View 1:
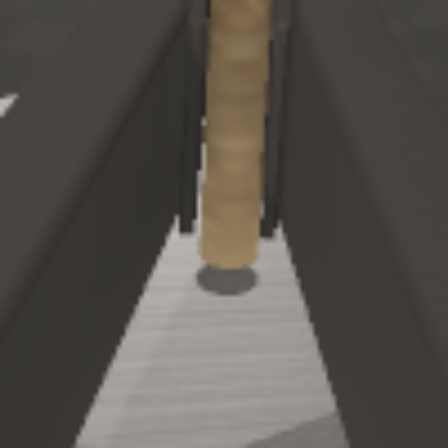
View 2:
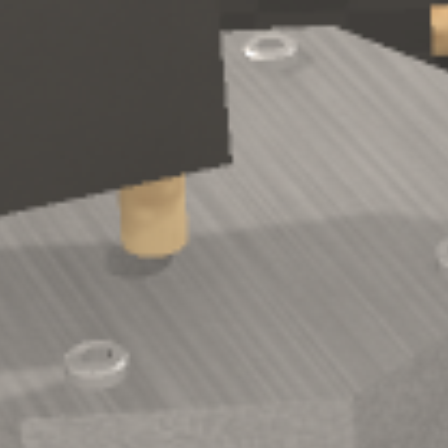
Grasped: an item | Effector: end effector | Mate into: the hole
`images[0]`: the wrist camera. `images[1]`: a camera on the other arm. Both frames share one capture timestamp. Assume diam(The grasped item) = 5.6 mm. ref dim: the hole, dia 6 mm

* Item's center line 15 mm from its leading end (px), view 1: [235, 115]
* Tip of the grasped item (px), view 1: [229, 253]
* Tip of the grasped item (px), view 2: [154, 240]
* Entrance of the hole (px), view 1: [226, 278]
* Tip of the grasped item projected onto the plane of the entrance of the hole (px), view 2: [156, 256]
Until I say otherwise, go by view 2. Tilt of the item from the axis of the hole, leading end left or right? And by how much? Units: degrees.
2.3 degrees left
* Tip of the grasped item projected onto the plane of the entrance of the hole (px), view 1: [228, 268]
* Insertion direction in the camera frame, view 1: [-0.10, 0.90, 0.43]
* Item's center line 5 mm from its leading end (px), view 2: [151, 189]
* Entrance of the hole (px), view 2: [136, 259]
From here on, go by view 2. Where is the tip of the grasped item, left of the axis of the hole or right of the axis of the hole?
Right
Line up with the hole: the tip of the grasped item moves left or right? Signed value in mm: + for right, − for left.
-2
